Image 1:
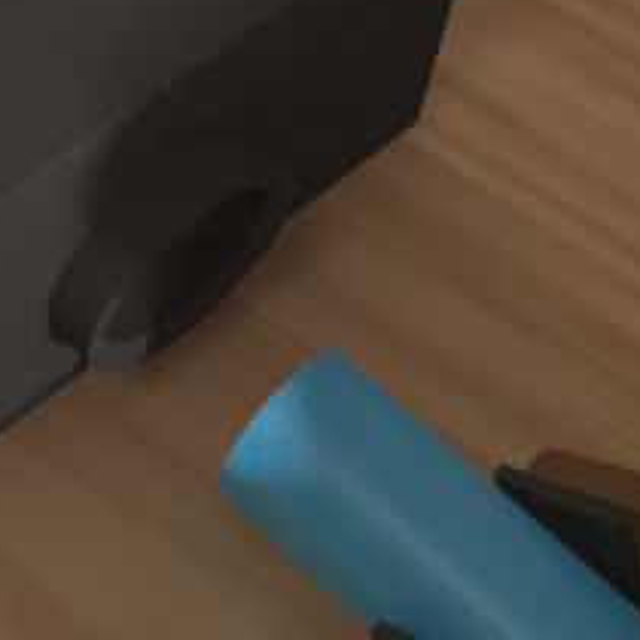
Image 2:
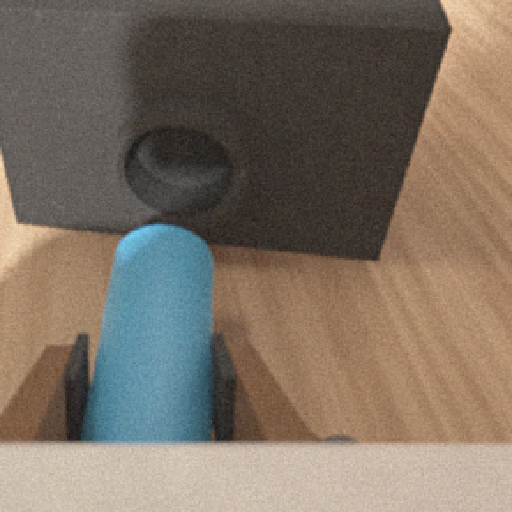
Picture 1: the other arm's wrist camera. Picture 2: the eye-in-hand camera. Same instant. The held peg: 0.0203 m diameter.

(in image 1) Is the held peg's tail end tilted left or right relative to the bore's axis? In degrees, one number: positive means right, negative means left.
+6
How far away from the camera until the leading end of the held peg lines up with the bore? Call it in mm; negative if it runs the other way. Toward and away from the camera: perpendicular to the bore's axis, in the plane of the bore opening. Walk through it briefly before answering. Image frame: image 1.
Image 1: tip at (279, 420), bore at (193, 273)
Image 2: tip at (163, 263), bore at (176, 177)
Let g be the gap along the axis, d the offset away from image 1's camera, and s the offset to the right in image 1
s ≈ -3.9 mm
In image 1 it looks 18.2 mm out along the axis: 0.95 g + 0.31 d = 18.2
In image 2 it looks 1.6 mm across the axis (right is positive): 0.55 d + 0.83 s = 1.6
Solving: g = 16.3 mm, d = 8.8 mm
Answer: -8.8
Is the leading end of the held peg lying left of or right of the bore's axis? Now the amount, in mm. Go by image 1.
3.9 mm left
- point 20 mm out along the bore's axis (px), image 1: (314, 404)
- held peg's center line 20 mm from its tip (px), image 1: (416, 542)
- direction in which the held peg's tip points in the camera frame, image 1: [-0.73, -0.56, 0.39]
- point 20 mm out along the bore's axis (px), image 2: (161, 240)
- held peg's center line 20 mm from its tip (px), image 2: (156, 339)
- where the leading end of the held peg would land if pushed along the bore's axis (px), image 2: (175, 213)
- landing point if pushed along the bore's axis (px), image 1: (184, 316)
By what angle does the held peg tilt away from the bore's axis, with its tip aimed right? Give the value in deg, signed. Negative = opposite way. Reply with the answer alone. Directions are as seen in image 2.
-6
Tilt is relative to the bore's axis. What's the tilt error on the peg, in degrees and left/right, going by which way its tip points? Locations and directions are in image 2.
6° left
